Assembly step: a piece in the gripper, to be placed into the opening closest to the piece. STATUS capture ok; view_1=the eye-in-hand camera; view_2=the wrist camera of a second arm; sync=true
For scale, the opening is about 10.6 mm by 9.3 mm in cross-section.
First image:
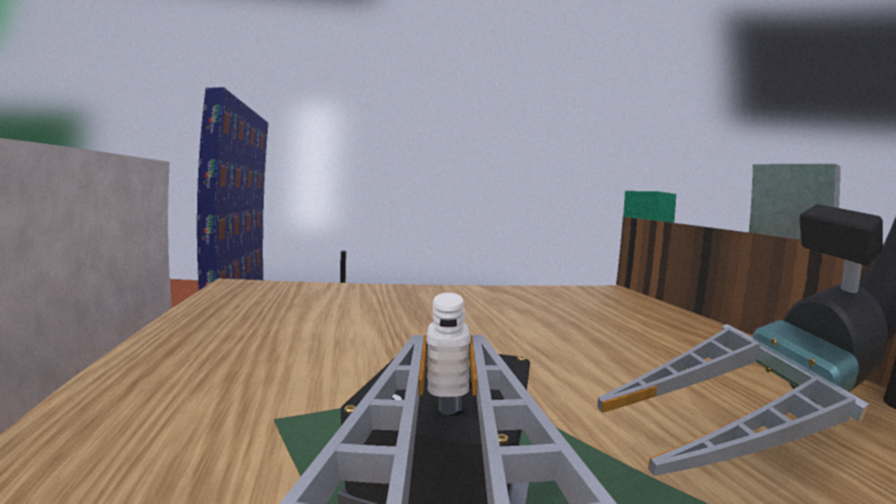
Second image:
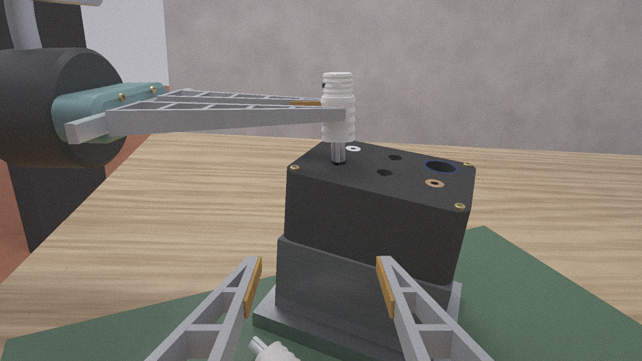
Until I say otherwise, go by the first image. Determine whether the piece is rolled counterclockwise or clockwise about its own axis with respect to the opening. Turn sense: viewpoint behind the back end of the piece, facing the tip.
Counterclockwise

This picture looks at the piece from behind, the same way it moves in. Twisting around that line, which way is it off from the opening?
Counterclockwise.

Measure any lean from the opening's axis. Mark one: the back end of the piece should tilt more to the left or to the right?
right

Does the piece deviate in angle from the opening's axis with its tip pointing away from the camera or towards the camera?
Away

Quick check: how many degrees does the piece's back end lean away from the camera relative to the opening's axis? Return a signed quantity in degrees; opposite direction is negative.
-6.3

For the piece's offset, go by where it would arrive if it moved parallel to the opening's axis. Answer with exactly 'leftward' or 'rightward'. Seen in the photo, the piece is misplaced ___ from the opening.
leftward

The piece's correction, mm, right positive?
1 mm

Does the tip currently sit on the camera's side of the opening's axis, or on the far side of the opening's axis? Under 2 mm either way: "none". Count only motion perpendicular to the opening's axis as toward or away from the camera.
none
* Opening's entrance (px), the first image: (451, 410)
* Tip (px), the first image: (448, 409)
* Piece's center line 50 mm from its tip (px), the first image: (448, 302)
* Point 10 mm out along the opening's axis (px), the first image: (453, 390)
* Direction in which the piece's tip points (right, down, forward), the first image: [0.00, 0.97, 0.23]
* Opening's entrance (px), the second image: (338, 162)
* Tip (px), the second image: (338, 160)
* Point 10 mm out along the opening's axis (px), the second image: (340, 146)
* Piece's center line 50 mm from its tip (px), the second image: (337, 75)
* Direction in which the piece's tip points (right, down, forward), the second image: [0.02, 0.94, 0.33]
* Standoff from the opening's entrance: 1 mm
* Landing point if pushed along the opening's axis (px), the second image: (338, 161)
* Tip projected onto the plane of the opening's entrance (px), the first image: (448, 410)

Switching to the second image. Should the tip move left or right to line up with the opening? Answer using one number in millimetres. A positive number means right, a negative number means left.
0
